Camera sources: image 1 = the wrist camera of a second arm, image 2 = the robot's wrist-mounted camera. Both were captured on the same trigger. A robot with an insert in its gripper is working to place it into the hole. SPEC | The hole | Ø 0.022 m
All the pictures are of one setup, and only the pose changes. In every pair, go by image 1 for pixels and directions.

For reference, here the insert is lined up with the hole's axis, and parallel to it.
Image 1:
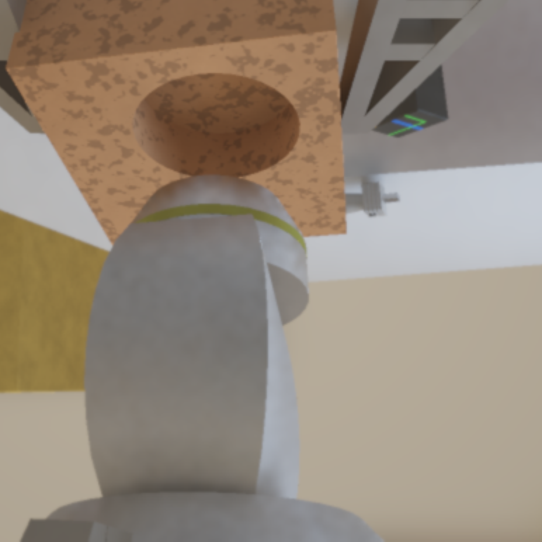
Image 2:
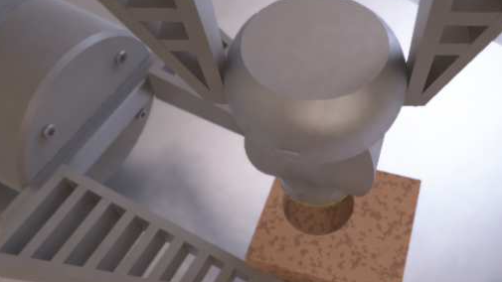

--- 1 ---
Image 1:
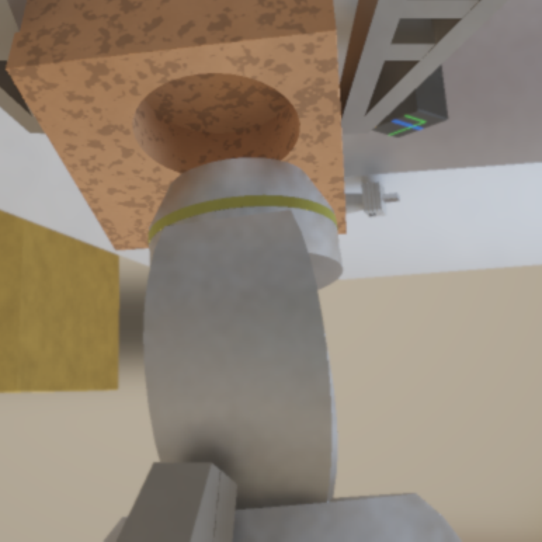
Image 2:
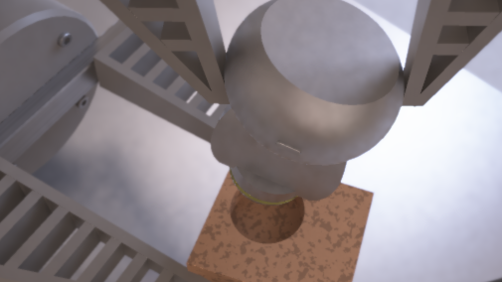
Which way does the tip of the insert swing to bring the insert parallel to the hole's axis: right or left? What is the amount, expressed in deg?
5 deg right
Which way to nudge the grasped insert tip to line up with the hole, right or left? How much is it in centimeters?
0.28 cm left
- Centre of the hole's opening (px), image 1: (216, 131)
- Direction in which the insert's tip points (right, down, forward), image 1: [-0.08, -0.91, 0.40]

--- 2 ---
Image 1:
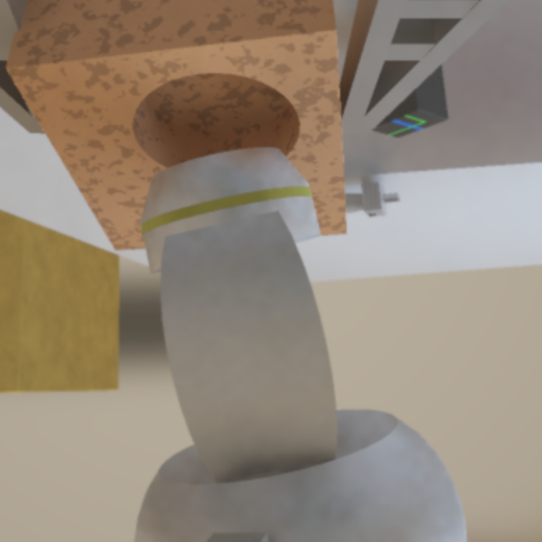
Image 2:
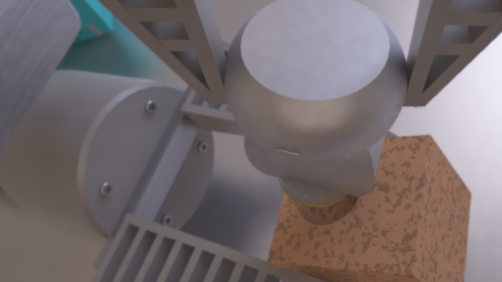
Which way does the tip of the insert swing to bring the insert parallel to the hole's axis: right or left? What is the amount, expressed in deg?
14 deg right
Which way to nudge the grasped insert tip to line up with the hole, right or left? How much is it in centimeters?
0.01 cm left
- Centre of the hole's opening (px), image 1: (216, 131)
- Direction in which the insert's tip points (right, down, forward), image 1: [-0.21, -0.97, 0.14]

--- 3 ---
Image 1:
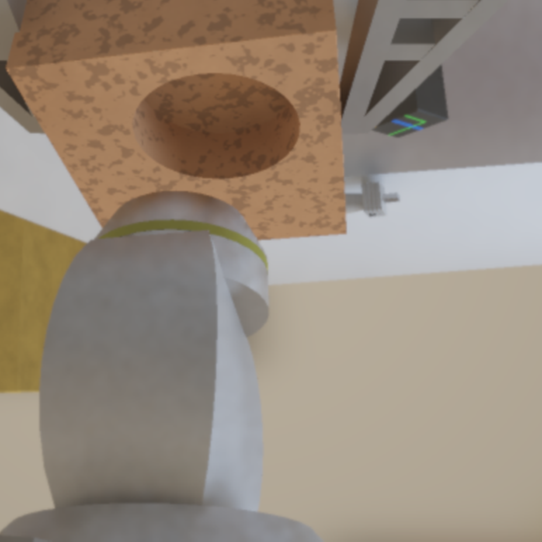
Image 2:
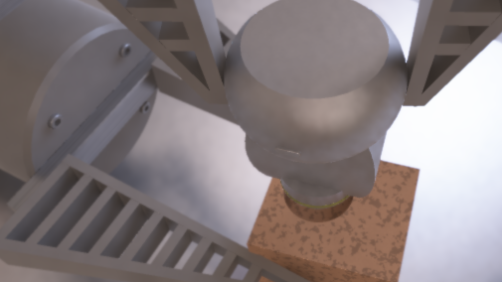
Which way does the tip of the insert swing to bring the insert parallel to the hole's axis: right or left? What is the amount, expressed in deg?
0 deg
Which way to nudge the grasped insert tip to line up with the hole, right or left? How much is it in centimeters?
0.42 cm right
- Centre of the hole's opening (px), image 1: (216, 131)
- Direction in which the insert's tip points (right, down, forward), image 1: [0.01, -0.82, 0.57]
